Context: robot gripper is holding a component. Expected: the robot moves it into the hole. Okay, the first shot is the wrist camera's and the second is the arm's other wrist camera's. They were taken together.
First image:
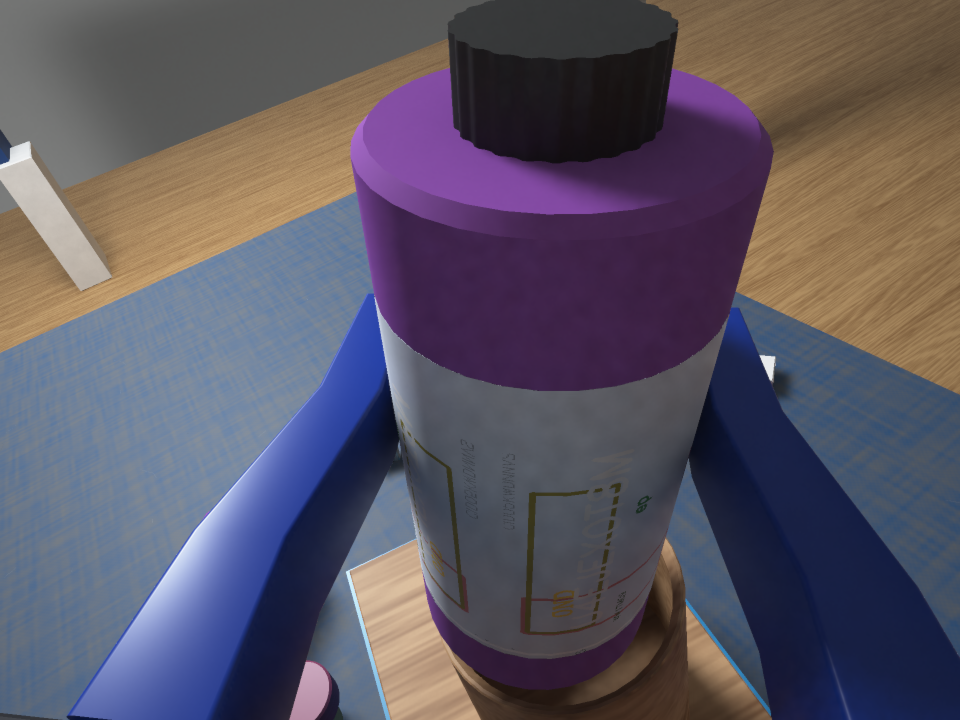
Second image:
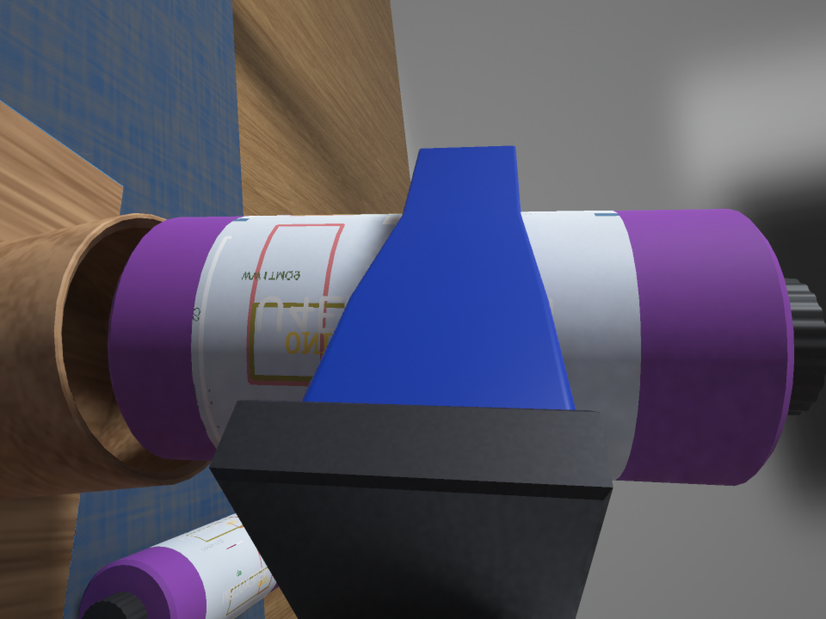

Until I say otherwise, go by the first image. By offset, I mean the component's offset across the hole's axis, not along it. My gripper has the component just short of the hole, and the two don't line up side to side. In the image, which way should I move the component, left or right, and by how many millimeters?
Right, 5 mm
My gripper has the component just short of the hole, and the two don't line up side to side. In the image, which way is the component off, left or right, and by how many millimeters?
Left, 5 mm
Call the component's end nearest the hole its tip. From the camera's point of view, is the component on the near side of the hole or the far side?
The near side.
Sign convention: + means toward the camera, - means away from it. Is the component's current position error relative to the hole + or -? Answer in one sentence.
The error is +.
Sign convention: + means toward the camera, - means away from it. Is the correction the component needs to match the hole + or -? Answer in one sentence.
The correction is -.
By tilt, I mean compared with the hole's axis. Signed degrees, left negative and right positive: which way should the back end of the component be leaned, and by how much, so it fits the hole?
-10°
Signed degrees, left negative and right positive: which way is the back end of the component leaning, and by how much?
+10°
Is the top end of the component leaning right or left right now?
Right
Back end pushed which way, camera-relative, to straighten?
Away from the camera.
